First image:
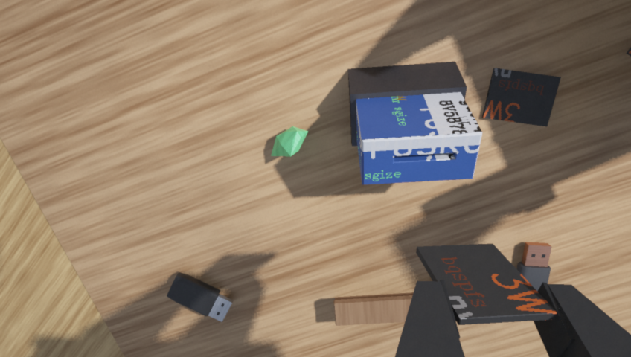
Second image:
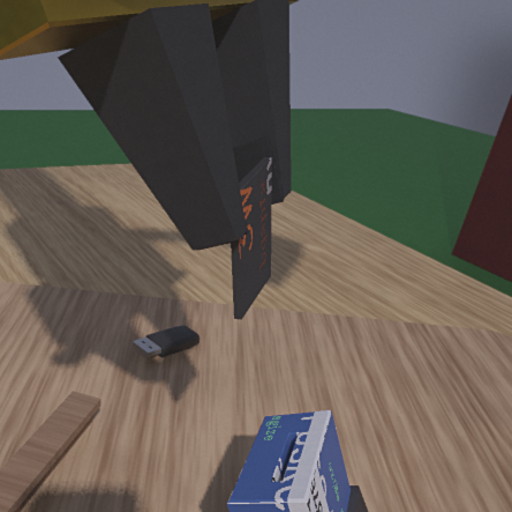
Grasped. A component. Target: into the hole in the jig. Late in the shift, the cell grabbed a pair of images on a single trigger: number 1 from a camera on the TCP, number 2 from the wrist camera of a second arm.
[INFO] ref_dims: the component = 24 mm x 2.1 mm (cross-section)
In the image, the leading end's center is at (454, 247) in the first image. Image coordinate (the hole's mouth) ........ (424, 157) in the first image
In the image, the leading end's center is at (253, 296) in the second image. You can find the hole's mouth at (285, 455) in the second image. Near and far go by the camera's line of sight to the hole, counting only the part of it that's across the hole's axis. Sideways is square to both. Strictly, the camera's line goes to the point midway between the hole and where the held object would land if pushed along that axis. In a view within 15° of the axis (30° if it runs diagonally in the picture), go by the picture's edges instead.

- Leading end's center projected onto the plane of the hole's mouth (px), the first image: (423, 151)

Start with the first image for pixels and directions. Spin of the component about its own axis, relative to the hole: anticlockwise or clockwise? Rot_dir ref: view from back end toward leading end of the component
Clockwise

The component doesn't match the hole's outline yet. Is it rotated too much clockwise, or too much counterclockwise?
It's rotated too much clockwise.
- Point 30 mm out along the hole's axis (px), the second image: (260, 369)
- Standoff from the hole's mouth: 51.2 mm
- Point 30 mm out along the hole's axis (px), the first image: (441, 208)
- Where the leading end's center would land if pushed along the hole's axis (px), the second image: (297, 453)

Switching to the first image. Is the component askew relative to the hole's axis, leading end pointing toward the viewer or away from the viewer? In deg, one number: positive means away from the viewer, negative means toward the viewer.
13

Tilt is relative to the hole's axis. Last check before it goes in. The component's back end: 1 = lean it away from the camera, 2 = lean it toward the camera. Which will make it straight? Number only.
1
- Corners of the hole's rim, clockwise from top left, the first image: (394, 156), (456, 153), (455, 158), (393, 162)

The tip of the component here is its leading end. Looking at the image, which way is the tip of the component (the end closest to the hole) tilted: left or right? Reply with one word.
left

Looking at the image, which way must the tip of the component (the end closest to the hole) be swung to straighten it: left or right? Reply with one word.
right

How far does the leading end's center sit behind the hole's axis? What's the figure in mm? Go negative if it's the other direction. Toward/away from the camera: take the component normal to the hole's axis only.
-3.5

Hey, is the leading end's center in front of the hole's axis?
Yes
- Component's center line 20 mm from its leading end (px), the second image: (252, 224)
